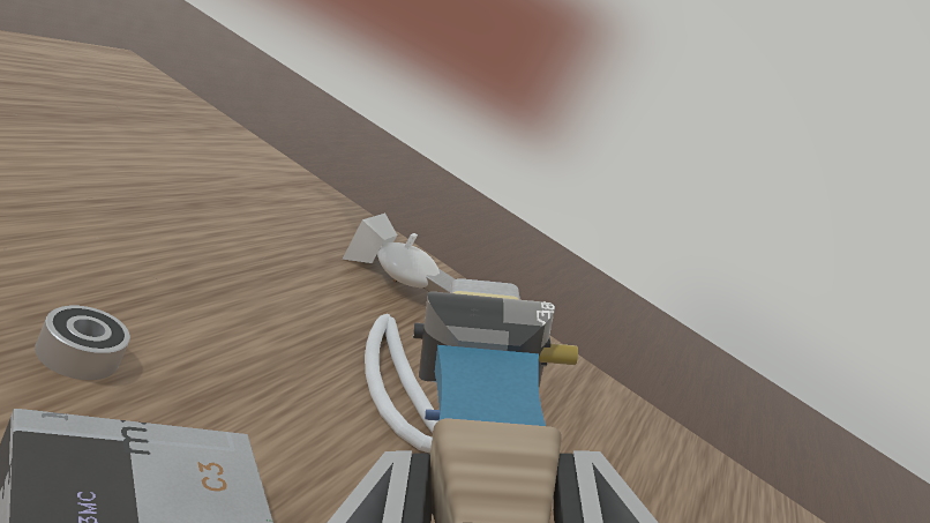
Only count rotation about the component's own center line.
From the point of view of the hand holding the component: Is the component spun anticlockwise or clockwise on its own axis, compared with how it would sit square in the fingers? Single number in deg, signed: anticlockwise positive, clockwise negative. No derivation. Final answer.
-8
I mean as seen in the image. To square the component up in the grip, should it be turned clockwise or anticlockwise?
Anticlockwise
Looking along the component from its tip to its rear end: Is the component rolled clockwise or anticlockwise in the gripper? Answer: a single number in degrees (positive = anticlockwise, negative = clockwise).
+8
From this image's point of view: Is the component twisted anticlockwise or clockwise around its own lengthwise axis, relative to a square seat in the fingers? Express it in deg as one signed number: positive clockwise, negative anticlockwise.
+8
